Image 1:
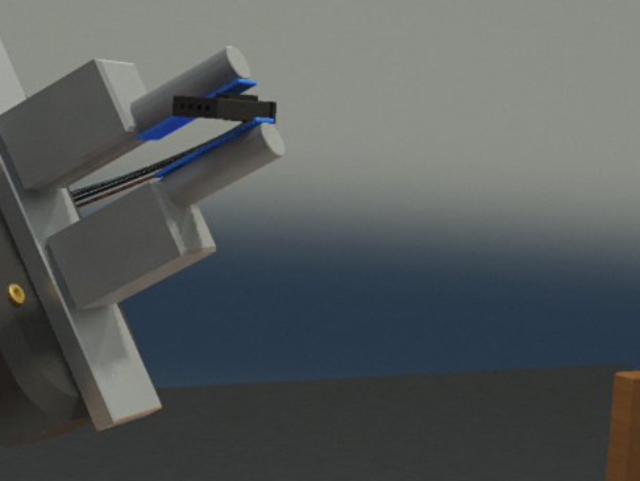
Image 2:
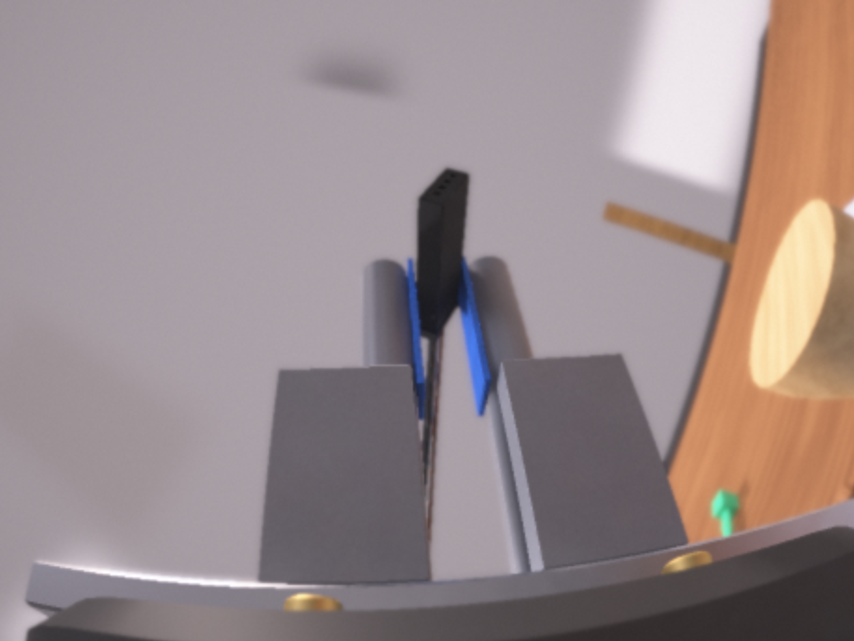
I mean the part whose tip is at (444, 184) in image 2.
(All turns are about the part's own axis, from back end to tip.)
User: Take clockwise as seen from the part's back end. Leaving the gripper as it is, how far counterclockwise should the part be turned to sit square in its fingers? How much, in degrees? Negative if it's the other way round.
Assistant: -30

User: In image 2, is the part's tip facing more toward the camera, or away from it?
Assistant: toward

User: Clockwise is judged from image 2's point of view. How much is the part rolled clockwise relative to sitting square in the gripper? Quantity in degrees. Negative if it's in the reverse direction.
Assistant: 30
